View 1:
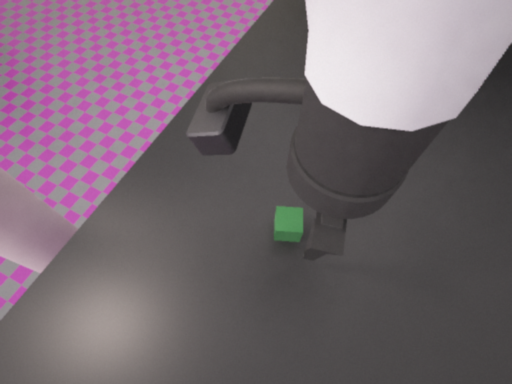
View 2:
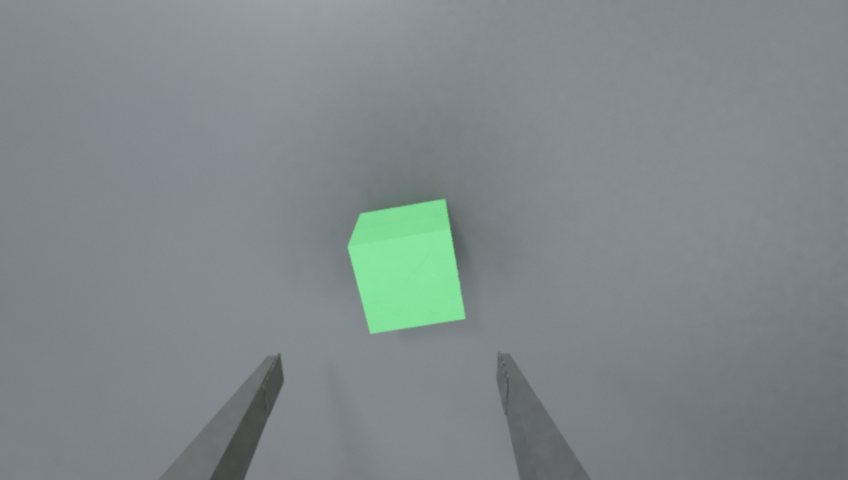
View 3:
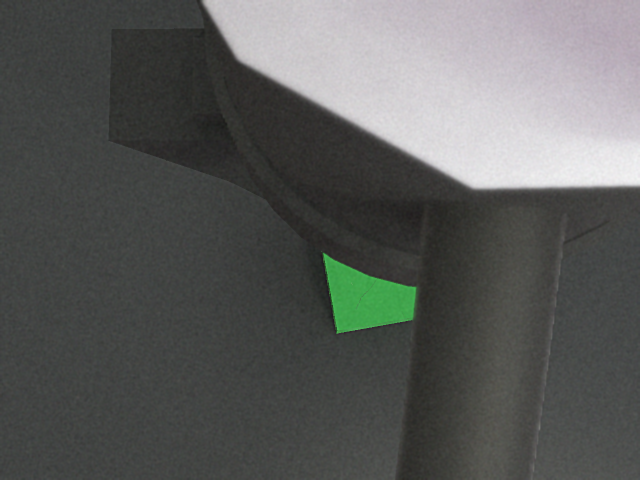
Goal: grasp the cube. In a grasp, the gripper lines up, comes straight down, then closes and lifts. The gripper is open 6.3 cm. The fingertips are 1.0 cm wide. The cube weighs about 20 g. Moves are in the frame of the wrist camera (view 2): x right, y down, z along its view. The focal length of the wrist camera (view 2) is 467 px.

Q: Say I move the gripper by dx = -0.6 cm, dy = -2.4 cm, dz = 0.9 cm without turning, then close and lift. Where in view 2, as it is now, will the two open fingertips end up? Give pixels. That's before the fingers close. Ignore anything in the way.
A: [270, 281] and [472, 279]

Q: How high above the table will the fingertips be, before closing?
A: 1.5 cm

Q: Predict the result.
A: It's held firmly, and lifts cleanly.

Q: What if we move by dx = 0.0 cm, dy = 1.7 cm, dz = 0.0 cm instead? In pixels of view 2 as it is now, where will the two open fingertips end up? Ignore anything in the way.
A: [282, 425] and [497, 424]
